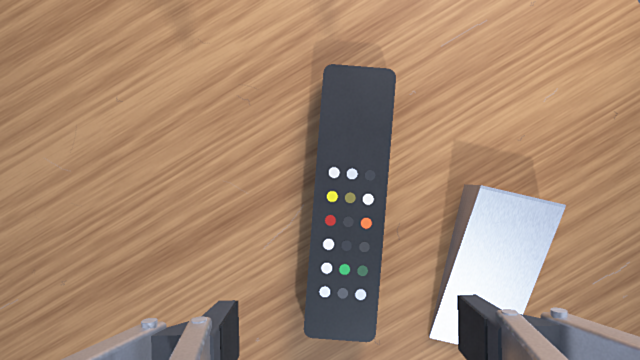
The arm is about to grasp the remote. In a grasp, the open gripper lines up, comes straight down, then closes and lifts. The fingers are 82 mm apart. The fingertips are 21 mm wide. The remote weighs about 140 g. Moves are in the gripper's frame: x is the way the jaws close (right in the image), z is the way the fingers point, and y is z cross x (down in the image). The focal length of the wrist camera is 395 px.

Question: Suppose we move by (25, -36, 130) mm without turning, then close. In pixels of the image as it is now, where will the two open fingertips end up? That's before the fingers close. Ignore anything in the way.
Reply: (309, 204) and (426, 201)

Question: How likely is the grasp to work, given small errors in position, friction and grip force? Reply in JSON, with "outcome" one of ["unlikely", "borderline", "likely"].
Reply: {"outcome": "borderline"}
